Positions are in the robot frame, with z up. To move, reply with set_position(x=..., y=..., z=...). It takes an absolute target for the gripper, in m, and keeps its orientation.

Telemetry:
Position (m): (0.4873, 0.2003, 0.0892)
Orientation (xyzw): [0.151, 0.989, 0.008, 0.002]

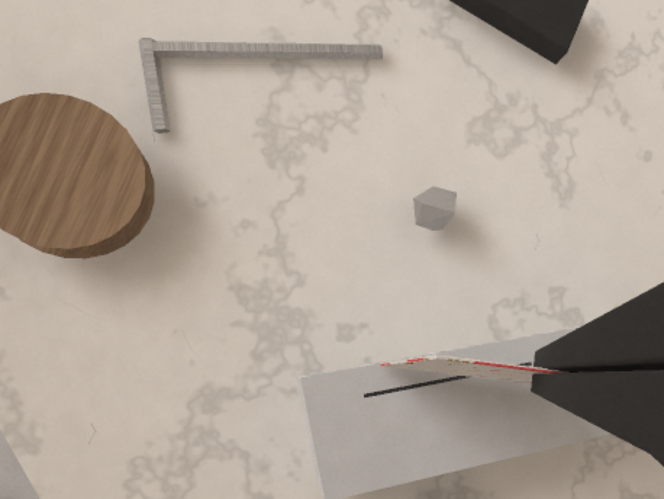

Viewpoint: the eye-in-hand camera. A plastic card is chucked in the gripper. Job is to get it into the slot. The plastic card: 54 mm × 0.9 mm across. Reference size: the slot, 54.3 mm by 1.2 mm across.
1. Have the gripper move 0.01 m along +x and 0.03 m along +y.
set_position(x=0.4973, y=0.2303, z=0.0892)
